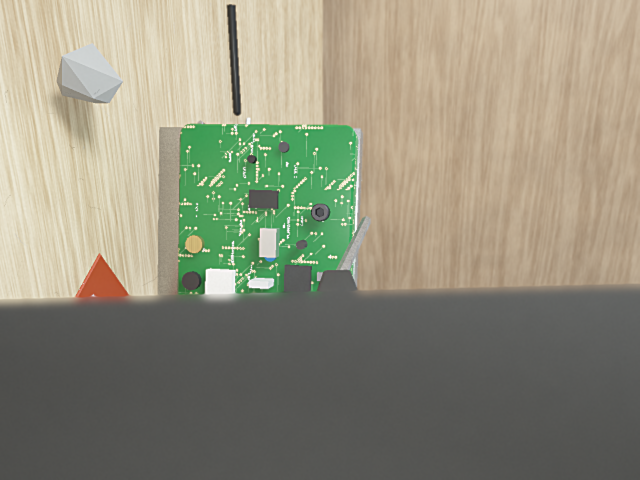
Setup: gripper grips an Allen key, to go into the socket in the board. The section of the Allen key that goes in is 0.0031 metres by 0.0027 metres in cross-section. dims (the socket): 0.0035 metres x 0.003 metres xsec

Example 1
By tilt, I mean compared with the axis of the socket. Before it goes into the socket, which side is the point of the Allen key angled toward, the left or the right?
It's angled toward the right.
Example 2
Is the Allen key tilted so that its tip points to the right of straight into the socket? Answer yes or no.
yes
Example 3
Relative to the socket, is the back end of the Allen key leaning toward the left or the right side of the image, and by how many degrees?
Toward the left side, 6.0 degrees
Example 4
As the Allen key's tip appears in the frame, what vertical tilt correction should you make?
Tip tilted down
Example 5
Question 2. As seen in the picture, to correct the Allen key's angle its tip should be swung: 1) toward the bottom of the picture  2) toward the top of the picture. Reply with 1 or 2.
1
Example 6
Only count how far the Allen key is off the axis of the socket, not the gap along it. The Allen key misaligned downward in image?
Yes
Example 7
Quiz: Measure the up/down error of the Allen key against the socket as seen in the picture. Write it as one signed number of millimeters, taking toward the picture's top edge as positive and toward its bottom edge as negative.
-2 mm
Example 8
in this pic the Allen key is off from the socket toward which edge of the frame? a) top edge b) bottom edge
b
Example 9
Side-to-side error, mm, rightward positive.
18 mm
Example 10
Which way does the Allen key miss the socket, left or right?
right
